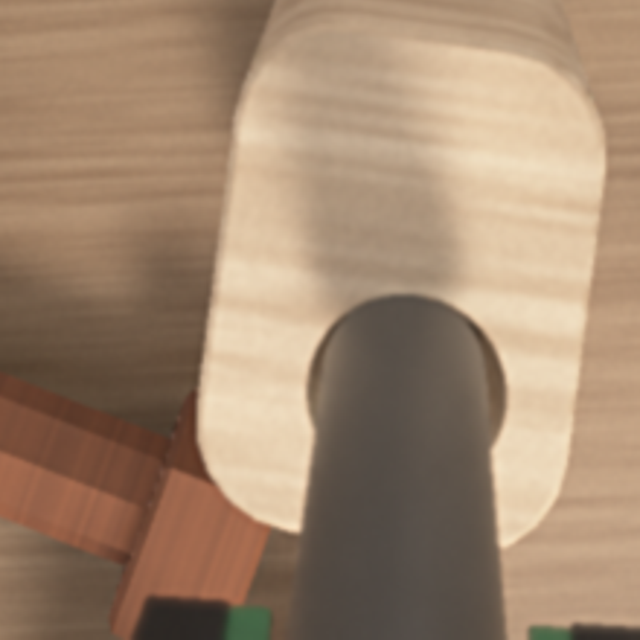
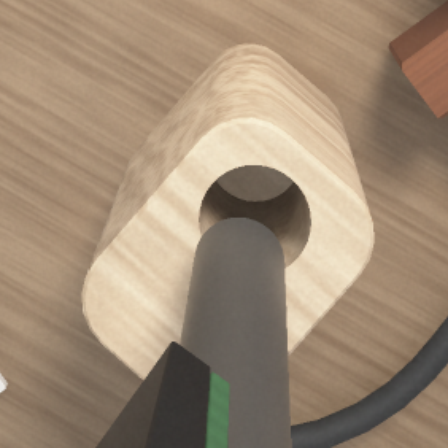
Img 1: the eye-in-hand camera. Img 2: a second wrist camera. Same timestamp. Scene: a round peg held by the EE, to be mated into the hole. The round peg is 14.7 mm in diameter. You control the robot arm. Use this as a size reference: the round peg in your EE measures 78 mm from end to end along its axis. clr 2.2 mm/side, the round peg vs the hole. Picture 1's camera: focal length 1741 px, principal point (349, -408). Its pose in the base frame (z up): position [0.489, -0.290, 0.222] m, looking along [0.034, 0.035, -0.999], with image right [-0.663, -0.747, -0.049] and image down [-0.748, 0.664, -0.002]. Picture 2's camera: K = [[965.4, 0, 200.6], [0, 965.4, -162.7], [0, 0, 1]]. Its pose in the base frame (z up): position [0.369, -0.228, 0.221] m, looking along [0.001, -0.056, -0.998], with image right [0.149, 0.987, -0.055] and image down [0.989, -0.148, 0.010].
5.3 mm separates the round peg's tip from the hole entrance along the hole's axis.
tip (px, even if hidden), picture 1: (404, 368)
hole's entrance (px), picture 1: (406, 394)
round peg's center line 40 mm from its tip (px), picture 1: (397, 617)
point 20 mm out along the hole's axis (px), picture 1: (402, 505)
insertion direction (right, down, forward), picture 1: [0.05, 0.00, 1.00]
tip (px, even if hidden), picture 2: (239, 258)
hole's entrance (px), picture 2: (254, 220)
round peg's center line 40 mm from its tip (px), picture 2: (229, 407)
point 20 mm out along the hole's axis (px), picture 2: (254, 275)
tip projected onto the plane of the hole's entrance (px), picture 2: (240, 244)
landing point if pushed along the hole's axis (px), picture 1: (405, 343)
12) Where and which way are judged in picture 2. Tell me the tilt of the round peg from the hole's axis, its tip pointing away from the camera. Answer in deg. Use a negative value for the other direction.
-1
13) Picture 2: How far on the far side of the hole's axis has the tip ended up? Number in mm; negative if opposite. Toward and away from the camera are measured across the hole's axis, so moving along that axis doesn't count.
4.1
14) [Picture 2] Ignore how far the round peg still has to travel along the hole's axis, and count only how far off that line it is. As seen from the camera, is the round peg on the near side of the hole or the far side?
far
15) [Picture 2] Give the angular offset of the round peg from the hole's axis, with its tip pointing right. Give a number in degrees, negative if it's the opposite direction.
1
